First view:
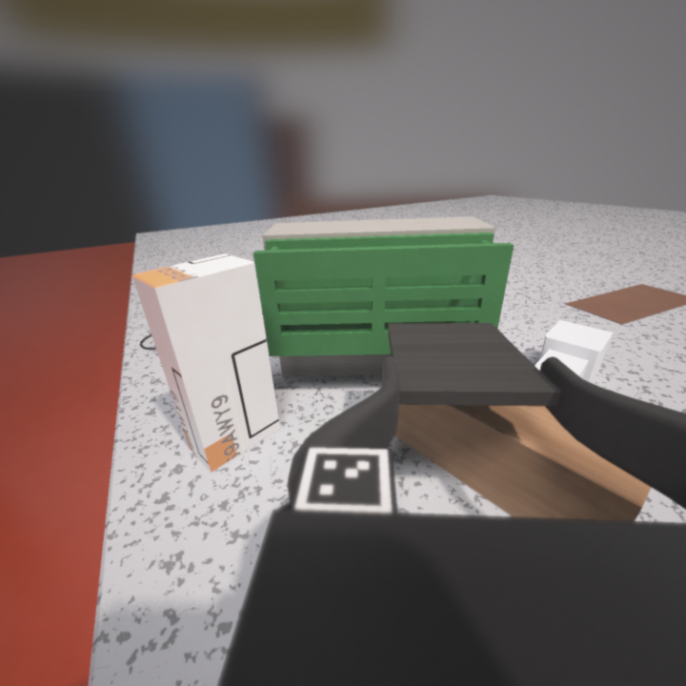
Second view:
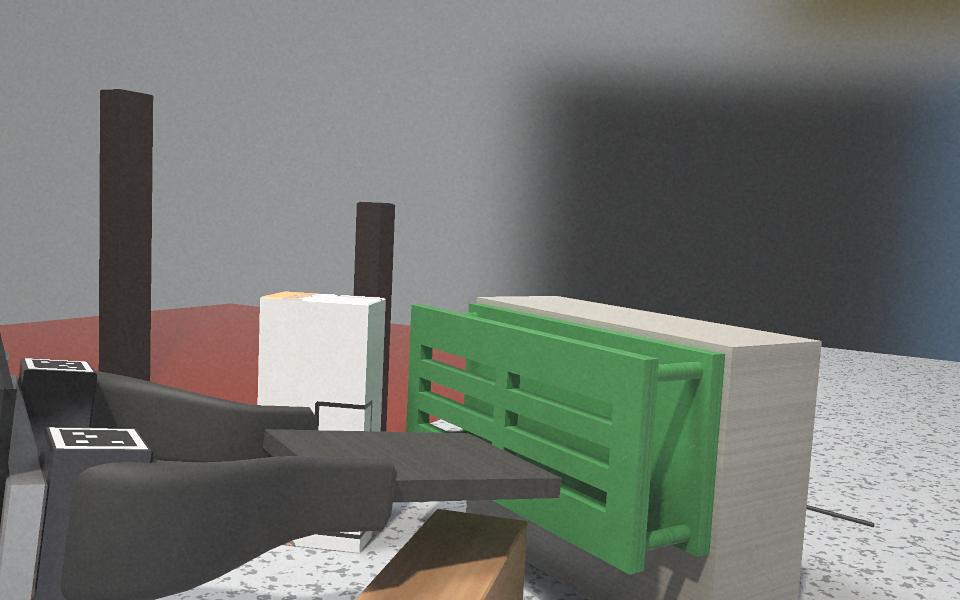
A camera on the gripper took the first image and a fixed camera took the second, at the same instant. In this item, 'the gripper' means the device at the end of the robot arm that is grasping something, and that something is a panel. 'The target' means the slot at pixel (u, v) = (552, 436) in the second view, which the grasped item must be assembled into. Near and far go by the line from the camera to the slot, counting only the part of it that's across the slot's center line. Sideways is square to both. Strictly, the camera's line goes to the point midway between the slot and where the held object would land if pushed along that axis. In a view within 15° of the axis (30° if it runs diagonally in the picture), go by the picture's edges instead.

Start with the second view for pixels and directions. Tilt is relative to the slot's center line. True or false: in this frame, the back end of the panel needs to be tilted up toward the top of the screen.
False
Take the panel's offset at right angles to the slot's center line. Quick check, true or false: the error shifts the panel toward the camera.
False
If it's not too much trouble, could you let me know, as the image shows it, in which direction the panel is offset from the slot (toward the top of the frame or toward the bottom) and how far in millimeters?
Toward the bottom of the frame, 6 mm
